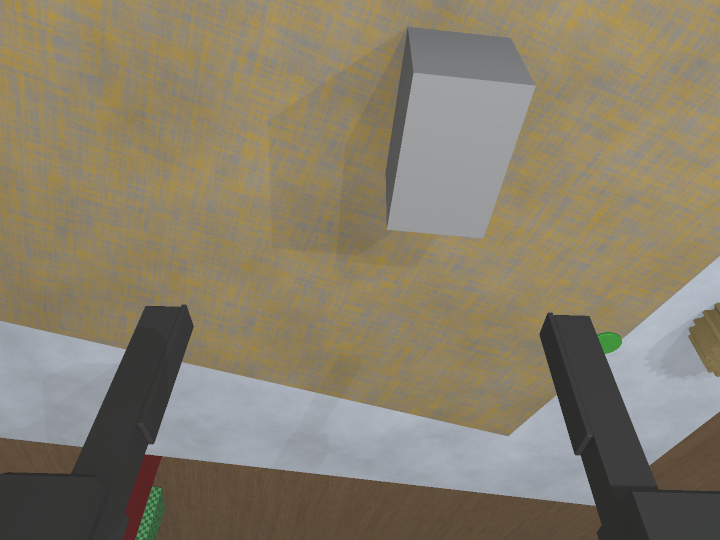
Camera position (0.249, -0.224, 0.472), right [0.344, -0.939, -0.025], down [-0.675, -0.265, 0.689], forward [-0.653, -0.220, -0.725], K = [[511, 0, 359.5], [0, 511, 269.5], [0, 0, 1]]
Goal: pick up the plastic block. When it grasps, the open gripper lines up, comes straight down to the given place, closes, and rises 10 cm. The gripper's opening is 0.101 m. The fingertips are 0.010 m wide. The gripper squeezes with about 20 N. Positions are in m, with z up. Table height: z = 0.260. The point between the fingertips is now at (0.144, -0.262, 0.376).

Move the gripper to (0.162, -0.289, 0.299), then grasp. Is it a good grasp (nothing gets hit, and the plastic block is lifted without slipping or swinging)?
Yes

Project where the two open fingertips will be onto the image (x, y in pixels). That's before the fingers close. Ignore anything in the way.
(320, 154) and (583, 159)
